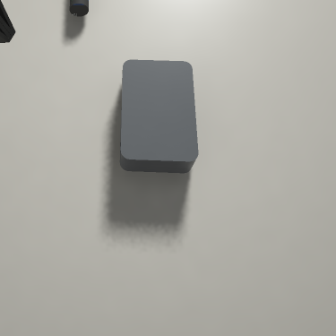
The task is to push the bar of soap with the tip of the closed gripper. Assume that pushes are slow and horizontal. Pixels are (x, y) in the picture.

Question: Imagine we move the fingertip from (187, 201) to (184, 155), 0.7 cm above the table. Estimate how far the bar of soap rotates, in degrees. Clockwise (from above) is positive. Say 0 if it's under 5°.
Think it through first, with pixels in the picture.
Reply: In the picture, it goes mostly up.
The center of mass is at (156, 114).
The push's line passes right of the center of mass.
Pushing up, right of the center of mass, turns it counterclockwise.
Answer: -7
